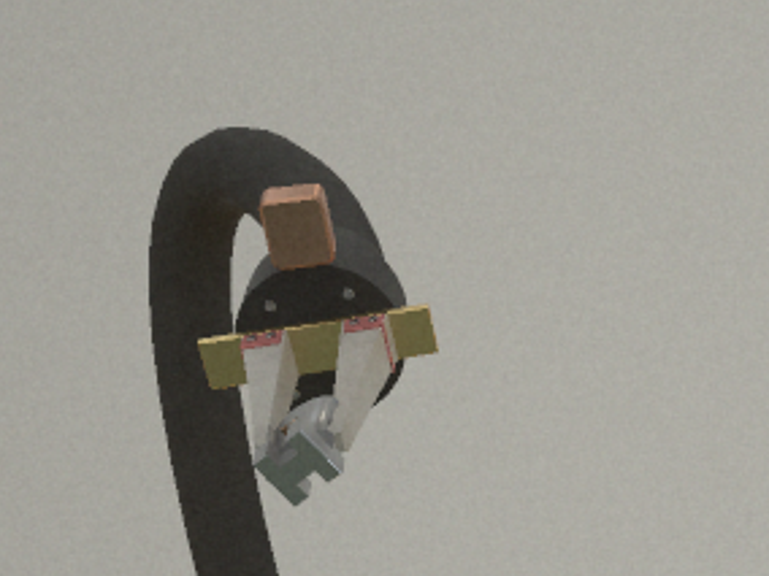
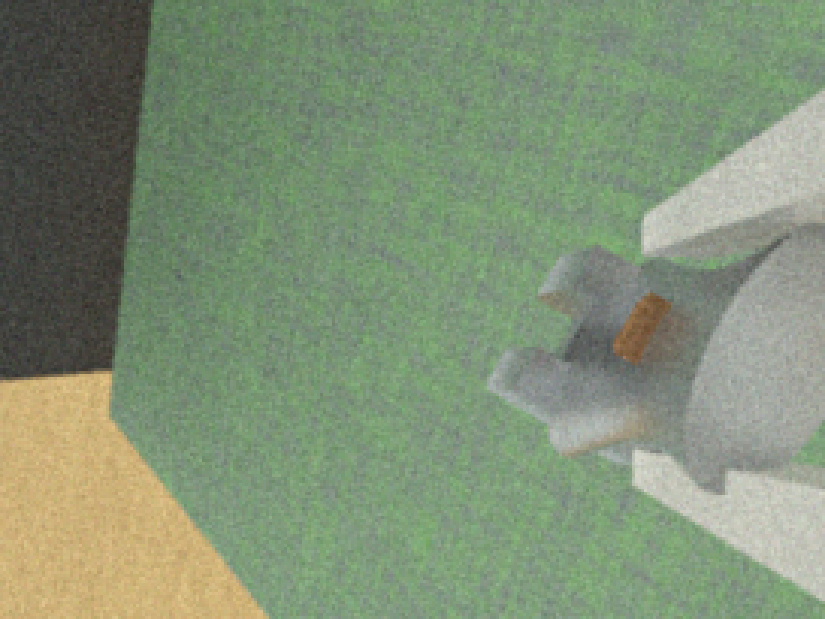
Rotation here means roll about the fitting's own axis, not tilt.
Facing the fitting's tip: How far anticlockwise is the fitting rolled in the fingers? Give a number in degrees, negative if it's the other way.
28
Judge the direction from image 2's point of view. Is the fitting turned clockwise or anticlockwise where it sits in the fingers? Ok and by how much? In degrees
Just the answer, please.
Clockwise, 28°
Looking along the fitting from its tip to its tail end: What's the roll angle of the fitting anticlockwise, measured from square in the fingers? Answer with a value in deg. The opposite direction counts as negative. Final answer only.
28
